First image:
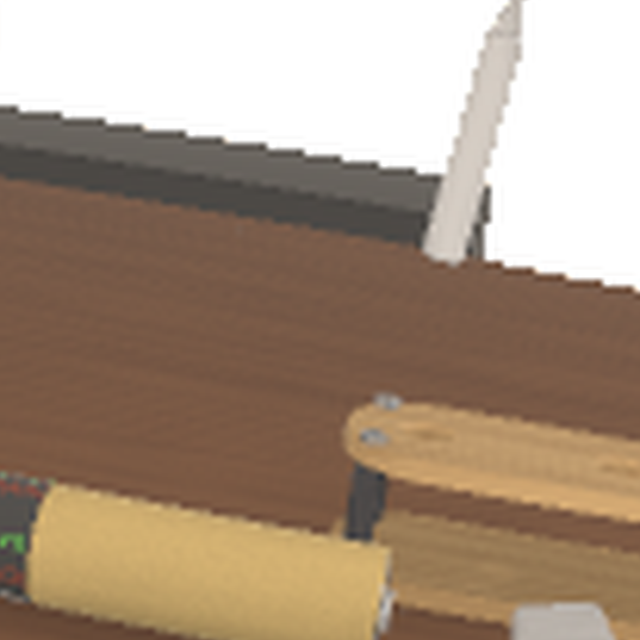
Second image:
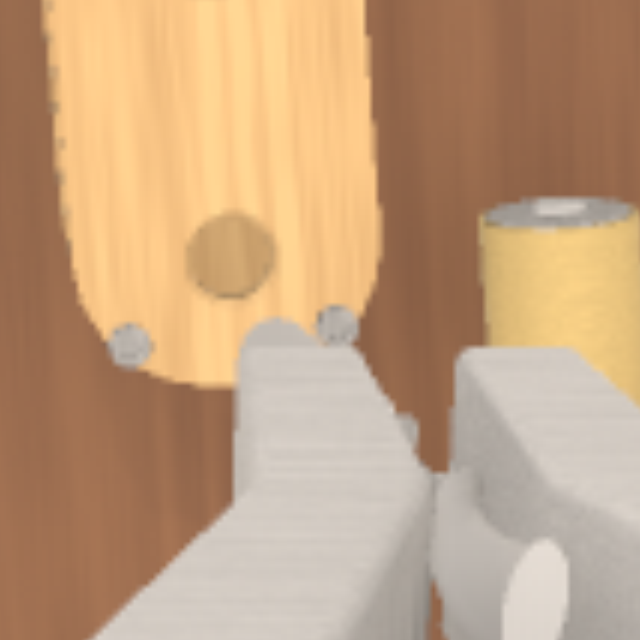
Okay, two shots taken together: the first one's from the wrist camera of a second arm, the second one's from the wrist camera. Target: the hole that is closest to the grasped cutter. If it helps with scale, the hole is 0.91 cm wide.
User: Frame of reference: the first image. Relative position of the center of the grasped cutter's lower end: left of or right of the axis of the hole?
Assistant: Left
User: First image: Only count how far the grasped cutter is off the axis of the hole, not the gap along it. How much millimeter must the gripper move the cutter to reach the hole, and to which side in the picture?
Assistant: 3 mm to the right
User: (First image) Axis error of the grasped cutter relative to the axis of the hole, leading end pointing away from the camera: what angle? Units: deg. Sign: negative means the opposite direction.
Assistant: 0
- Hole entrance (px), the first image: [428, 432]
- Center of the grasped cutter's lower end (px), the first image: [442, 258]
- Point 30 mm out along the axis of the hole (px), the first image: [458, 258]
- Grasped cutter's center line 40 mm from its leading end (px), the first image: [508, 22]
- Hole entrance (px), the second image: [232, 260]
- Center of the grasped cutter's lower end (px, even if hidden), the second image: [275, 354]
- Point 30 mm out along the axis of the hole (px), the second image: [276, 327]
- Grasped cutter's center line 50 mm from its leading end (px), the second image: [387, 463]
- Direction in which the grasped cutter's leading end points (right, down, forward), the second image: [0.00, 0.01, 1.00]
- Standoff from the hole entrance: 30 mm
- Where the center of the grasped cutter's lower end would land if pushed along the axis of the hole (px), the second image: [233, 284]
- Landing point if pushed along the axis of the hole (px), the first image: [413, 429]
